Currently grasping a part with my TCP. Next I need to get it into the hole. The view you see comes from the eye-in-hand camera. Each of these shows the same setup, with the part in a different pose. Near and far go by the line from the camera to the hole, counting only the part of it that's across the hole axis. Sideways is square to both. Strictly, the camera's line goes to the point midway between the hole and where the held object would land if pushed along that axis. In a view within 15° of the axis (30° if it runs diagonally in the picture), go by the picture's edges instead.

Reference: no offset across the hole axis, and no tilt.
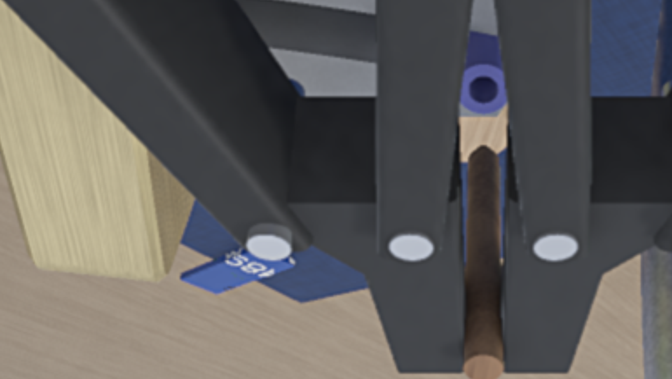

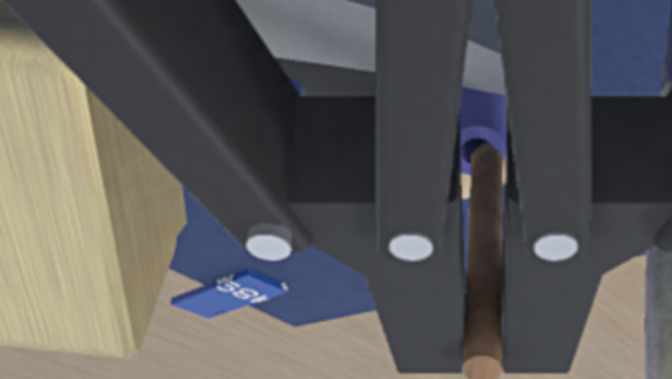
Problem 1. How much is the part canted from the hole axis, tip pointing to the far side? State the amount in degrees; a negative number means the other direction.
0

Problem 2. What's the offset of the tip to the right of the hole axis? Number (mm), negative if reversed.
2

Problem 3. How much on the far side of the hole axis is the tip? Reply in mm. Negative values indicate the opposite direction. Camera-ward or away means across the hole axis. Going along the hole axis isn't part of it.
-1

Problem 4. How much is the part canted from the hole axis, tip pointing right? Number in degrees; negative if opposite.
1

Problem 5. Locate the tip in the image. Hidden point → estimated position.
(487, 148)

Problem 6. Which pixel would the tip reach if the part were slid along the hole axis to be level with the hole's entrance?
(487, 147)

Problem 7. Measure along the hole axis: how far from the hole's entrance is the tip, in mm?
0 mm

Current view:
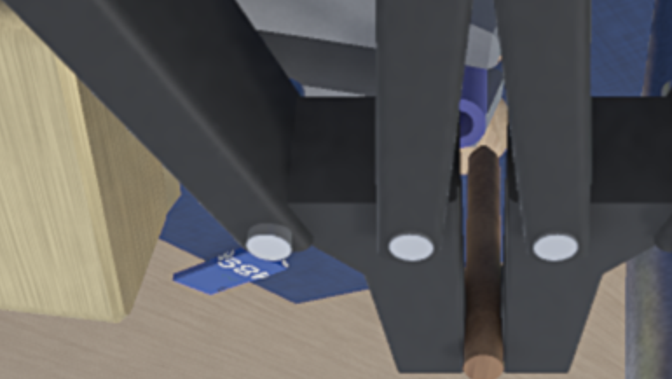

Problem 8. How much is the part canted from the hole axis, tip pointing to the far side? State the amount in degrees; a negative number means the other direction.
1

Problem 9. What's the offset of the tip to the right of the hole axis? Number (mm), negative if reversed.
4

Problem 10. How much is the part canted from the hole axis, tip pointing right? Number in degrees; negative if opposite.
-1

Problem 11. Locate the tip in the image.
(483, 150)

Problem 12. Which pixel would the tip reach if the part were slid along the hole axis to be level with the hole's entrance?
(484, 124)

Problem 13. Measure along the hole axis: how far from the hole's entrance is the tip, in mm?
7 mm

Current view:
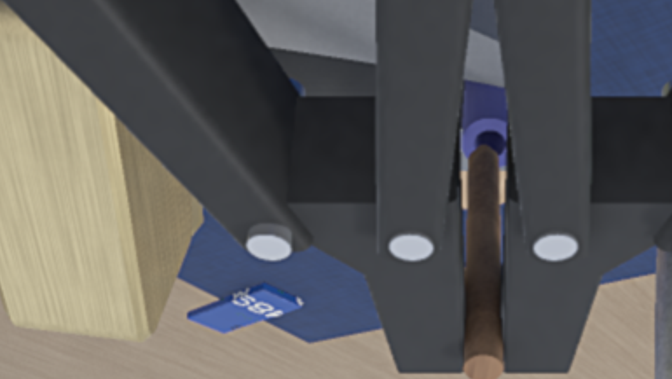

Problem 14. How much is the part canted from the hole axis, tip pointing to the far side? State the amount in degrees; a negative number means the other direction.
-2

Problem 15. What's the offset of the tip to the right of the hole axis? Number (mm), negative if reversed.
-1

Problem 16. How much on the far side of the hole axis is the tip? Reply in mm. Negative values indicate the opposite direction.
-1

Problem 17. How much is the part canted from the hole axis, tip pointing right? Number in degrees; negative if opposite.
-1

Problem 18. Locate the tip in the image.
(483, 150)

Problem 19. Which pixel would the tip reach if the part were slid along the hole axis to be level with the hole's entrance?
(483, 140)

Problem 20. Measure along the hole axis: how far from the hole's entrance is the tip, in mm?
3 mm

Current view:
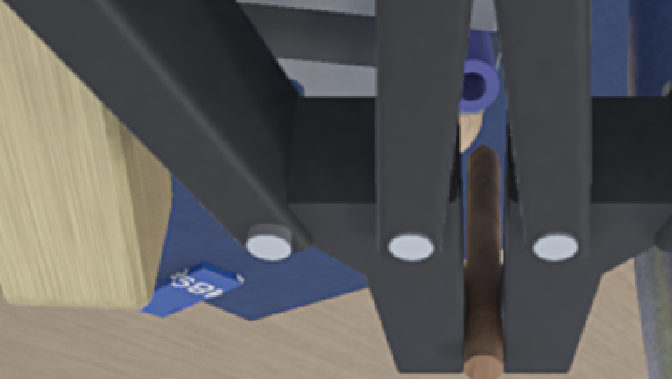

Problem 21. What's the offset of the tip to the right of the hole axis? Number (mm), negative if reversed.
0

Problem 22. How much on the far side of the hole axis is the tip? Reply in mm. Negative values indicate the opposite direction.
5

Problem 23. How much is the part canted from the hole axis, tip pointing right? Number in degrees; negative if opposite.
6

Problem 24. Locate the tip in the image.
(483, 150)

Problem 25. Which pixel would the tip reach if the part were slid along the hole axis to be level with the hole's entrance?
(476, 109)

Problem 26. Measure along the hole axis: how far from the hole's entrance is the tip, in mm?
12 mm

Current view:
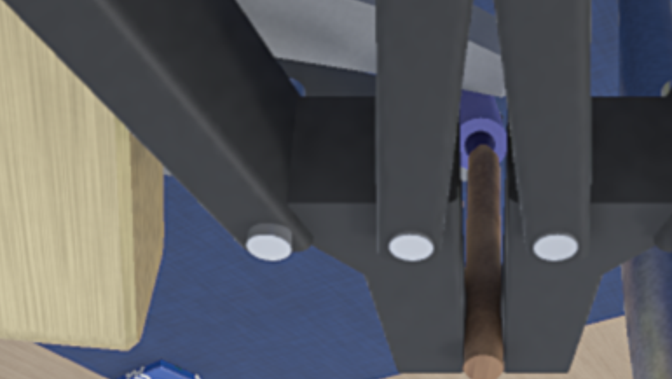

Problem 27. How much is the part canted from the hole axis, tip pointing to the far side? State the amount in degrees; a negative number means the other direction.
-6

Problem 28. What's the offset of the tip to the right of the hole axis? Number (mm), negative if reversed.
0

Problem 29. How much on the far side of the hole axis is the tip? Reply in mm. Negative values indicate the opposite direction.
-1

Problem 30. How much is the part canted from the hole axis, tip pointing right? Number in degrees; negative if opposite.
9

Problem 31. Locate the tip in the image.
(483, 150)

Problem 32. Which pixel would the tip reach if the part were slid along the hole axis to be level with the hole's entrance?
(480, 137)

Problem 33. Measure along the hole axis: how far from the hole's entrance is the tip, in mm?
5 mm

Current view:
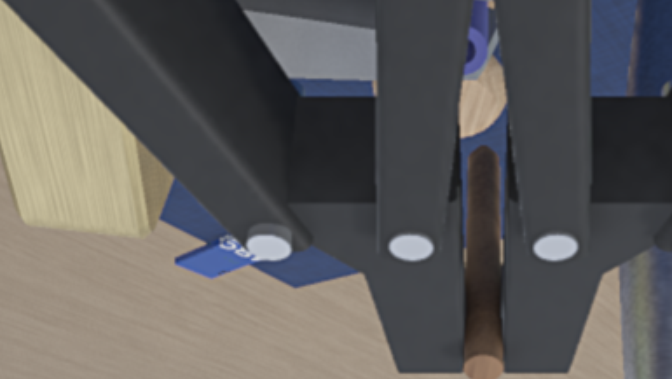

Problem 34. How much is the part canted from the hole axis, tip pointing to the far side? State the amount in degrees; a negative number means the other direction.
0

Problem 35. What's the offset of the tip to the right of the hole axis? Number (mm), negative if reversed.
4

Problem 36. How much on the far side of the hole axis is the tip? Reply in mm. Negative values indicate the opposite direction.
2

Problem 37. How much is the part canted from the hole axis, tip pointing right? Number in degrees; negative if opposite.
0

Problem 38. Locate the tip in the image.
(483, 150)

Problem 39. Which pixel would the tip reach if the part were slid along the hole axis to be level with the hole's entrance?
(483, 62)

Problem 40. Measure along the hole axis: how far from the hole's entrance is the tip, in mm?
28 mm

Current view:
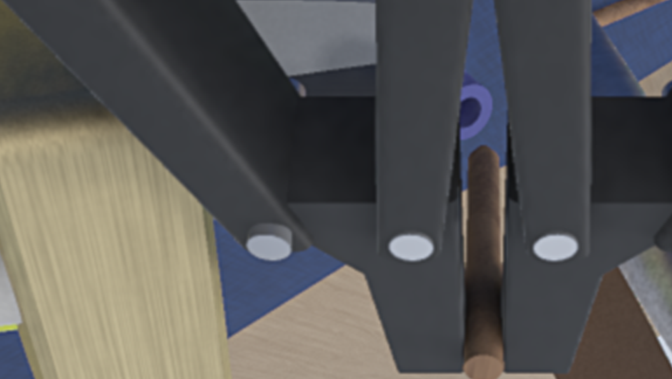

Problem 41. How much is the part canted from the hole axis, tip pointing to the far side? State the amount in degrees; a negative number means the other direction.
20

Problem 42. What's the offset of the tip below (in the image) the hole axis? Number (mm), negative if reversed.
3

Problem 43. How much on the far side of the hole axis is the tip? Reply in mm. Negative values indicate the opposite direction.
3

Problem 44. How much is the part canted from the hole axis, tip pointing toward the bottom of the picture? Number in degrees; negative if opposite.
-24

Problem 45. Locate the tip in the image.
(483, 150)

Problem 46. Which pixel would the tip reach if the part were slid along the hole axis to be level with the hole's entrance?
(468, 135)

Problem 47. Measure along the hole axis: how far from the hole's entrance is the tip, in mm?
5 mm
